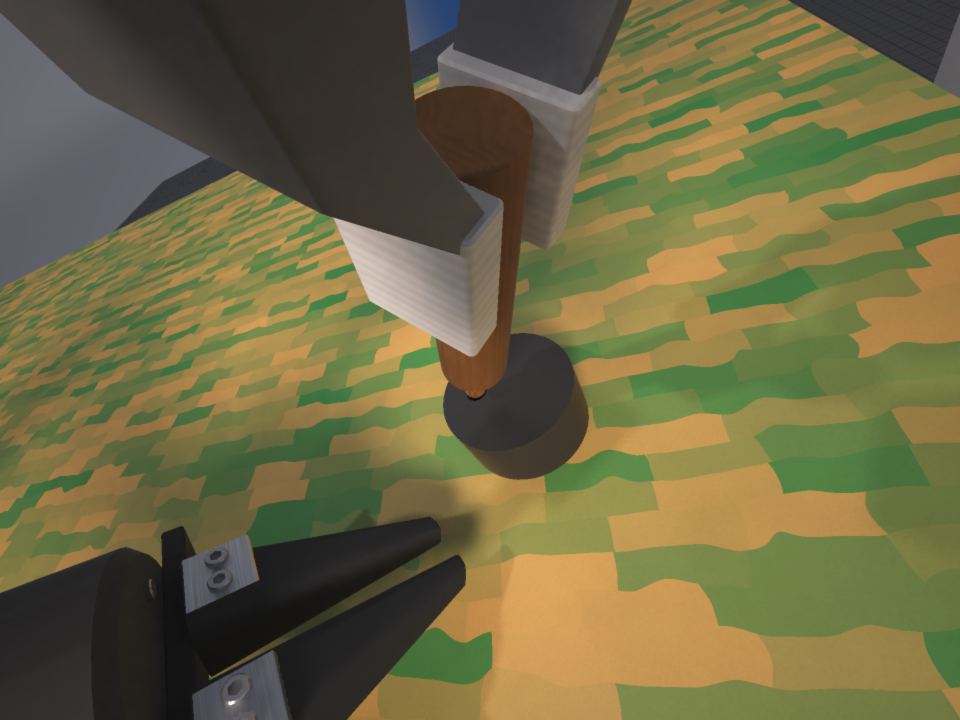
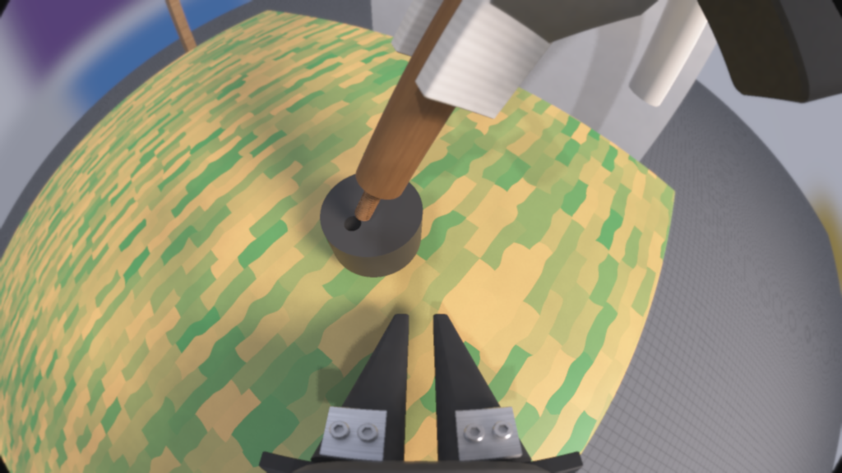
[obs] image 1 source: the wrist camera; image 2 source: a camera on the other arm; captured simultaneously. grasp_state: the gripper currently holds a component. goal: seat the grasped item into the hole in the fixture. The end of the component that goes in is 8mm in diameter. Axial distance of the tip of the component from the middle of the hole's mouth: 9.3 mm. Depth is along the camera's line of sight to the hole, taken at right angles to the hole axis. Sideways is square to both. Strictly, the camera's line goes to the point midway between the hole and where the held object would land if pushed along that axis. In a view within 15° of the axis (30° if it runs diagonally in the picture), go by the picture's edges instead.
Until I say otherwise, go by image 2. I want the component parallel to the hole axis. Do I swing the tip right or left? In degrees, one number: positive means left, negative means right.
-26
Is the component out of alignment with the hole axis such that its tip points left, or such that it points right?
left
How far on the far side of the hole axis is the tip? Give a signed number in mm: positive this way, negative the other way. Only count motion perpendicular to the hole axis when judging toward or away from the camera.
-2.9
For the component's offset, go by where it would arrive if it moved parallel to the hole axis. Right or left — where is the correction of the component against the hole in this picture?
Left
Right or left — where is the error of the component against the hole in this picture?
Right
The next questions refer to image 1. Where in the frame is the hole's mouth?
[476, 391]
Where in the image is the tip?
[475, 387]
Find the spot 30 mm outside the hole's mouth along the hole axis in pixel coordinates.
[442, 344]
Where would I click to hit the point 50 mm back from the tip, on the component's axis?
[472, 315]
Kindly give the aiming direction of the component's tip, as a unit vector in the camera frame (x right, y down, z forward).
[0.01, 0.43, 0.90]
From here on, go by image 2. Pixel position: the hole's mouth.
[352, 223]
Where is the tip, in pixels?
[362, 214]
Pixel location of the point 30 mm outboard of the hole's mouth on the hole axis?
[340, 184]
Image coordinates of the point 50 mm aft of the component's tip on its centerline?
[408, 127]
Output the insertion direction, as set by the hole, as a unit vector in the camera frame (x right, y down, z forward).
[-0.03, 0.49, 0.87]
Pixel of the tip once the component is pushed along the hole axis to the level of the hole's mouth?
[365, 225]
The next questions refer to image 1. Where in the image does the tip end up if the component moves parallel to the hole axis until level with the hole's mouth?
[484, 401]
